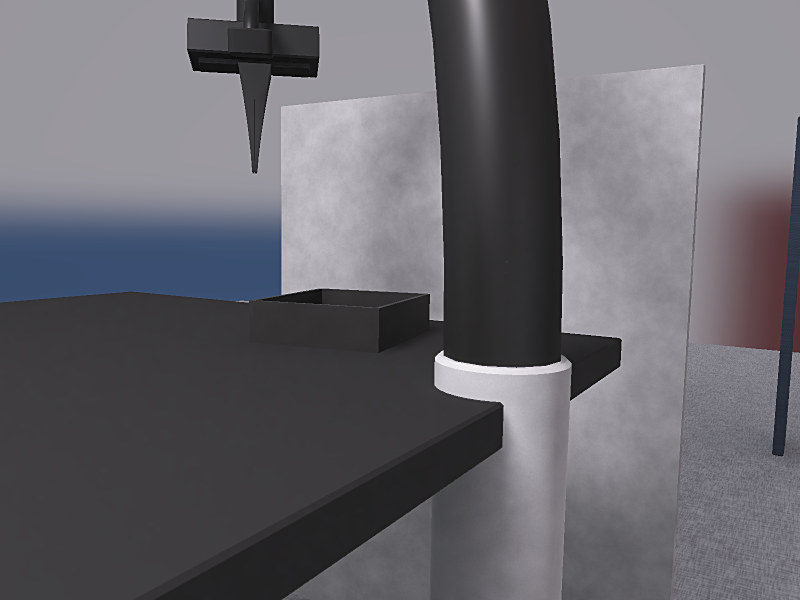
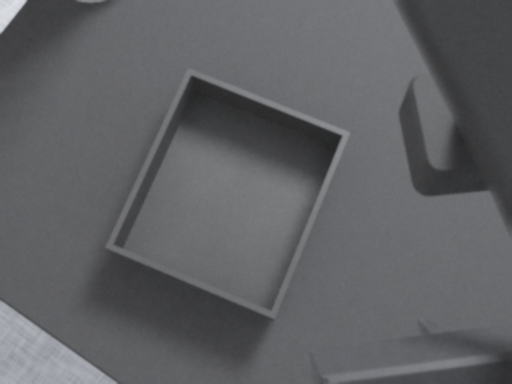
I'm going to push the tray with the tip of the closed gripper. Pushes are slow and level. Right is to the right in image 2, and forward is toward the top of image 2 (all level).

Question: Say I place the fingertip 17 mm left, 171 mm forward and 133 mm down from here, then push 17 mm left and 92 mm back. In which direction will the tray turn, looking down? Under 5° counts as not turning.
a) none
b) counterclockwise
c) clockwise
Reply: c
